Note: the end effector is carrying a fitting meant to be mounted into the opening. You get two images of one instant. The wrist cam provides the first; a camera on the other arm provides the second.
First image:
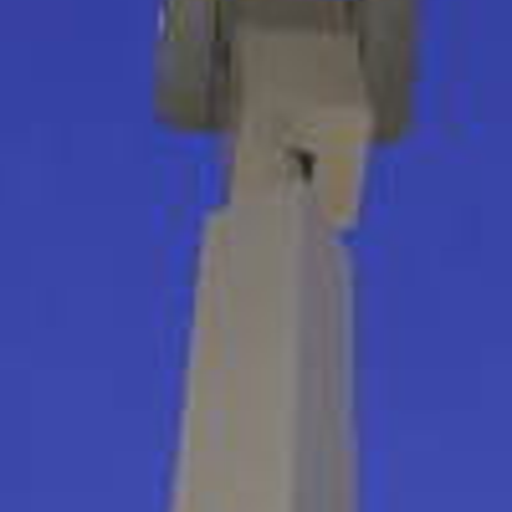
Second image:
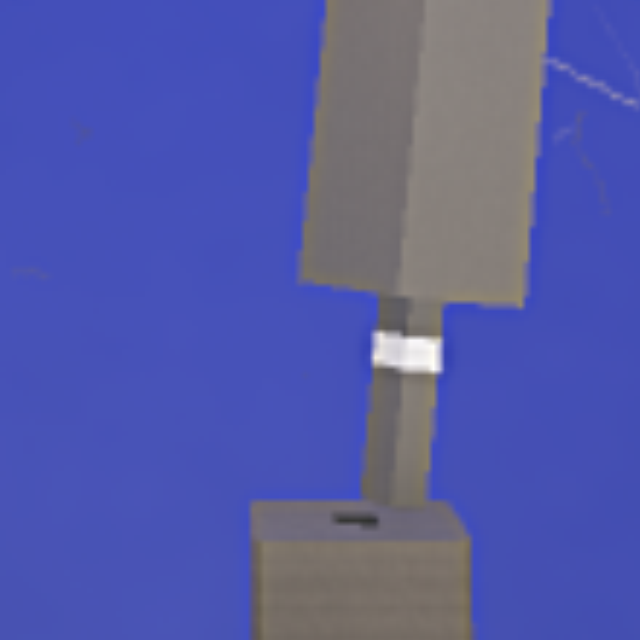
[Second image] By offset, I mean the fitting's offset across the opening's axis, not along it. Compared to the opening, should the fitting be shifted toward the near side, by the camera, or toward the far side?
Toward the far side, 2.1 mm.

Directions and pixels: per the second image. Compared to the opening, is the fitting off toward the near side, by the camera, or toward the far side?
Toward the near side, 2.1 mm.

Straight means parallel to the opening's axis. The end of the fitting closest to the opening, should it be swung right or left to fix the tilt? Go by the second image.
It should be swung right.

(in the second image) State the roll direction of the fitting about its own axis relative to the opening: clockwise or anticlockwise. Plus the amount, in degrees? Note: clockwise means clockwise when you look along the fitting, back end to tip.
Hard to tell from this view: somewhere between 26° anticlockwise and 62° anticlockwise. A closer look or another angle would help.
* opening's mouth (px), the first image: [299, 167]
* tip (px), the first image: [283, 155]
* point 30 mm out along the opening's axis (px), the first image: [329, 367]
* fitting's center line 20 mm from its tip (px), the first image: [277, 282]
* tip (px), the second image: [390, 503]
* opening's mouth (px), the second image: [355, 519]
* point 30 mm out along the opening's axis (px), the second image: [351, 62]
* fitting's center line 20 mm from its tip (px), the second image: [419, 192]
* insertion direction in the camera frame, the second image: [0.00, 0.99, -0.15]
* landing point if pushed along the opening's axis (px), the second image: [390, 525]
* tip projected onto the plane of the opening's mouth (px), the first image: [282, 148]

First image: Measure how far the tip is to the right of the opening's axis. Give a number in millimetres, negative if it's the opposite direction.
-1.5
